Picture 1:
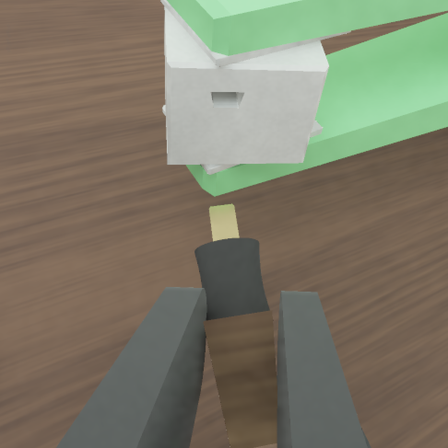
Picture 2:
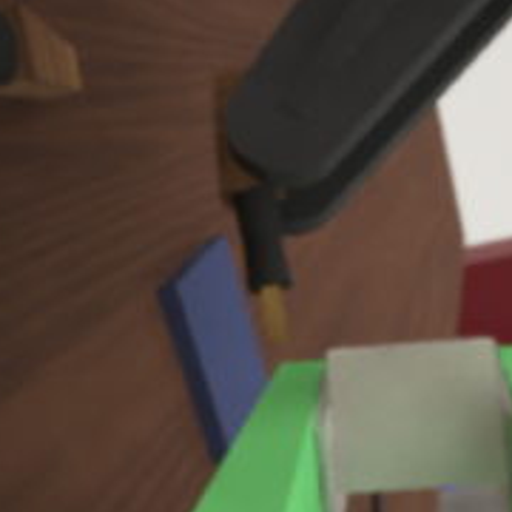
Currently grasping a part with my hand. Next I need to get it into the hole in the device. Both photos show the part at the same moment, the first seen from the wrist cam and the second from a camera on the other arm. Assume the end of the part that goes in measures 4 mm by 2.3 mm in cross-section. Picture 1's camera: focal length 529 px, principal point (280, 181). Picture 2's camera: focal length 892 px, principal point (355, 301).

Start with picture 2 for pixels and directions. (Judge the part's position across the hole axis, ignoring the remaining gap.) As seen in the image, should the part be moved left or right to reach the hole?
Right
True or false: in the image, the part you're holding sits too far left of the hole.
True
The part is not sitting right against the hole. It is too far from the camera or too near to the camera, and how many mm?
Too far from the camera, by 0.7 mm.
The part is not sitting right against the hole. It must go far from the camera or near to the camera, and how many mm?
Near to the camera, by 0.7 mm.
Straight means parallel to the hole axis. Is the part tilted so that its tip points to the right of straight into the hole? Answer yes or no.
yes
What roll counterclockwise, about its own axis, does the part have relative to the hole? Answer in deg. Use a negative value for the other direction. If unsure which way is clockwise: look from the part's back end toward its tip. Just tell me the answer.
7
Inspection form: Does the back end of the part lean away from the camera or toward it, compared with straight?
The back end leans 2° toward the camera.
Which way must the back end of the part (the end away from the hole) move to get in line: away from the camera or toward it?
Away from the camera
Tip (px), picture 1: (221, 208)
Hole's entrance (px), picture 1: (227, 100)
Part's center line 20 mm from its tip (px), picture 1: (238, 329)
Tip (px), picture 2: (279, 342)
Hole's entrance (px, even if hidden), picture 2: (440, 351)
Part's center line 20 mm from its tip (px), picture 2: (253, 191)
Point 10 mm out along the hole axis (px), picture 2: (434, 274)
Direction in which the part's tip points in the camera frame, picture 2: [0.18, 0.98, -0.12]
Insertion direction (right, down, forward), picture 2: [0.07, 0.99, -0.15]
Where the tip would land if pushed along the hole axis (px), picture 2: (280, 363)
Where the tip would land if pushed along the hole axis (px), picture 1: (220, 195)
